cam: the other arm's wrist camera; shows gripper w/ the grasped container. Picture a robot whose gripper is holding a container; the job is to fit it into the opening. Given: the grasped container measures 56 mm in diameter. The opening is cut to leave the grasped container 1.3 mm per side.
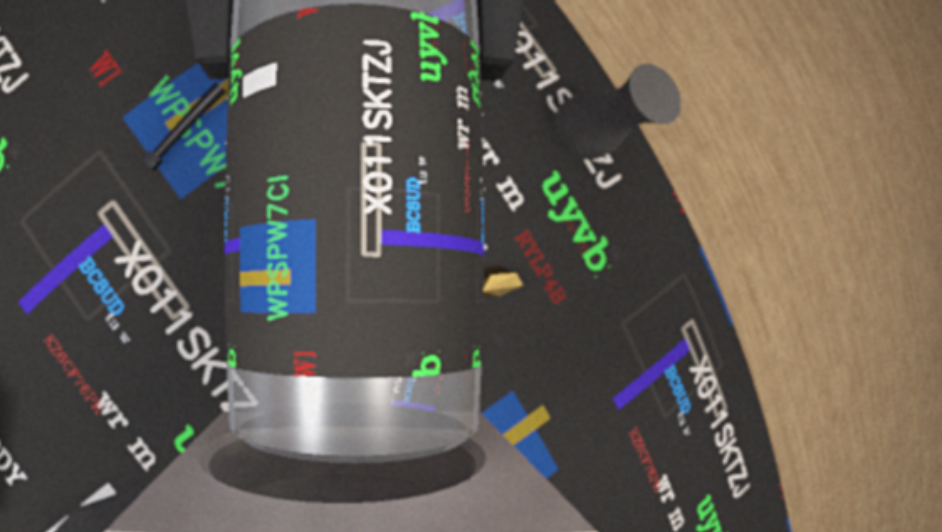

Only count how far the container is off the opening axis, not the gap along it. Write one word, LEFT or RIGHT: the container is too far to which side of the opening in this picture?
RIGHT
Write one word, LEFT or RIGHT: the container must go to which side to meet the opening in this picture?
LEFT
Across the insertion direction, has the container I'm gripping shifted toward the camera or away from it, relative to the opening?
It has shifted away from the camera.
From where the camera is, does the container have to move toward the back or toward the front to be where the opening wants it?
front
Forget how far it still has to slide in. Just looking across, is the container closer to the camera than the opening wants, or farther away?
farther away
